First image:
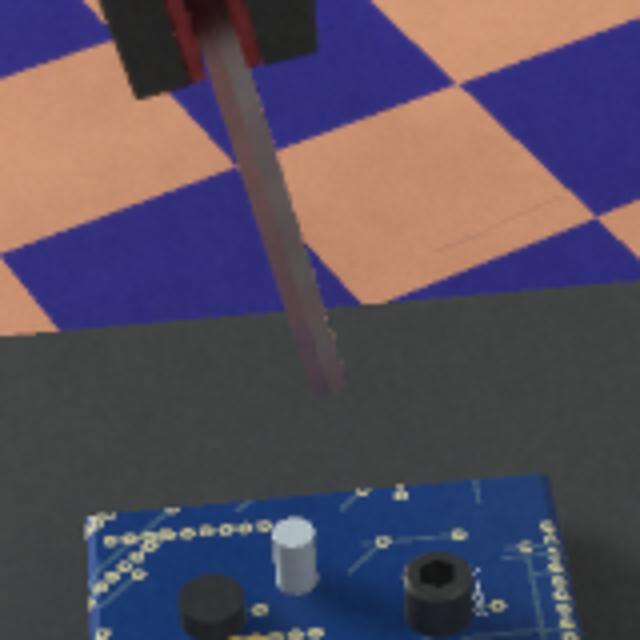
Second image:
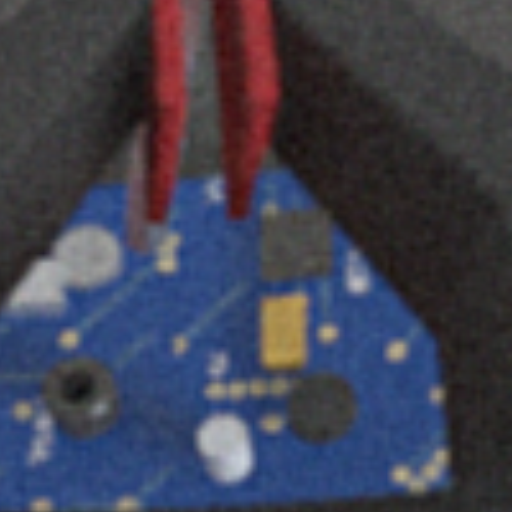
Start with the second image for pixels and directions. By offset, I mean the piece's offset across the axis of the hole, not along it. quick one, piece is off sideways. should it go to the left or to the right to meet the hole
to the left

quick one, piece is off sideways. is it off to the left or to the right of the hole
to the right
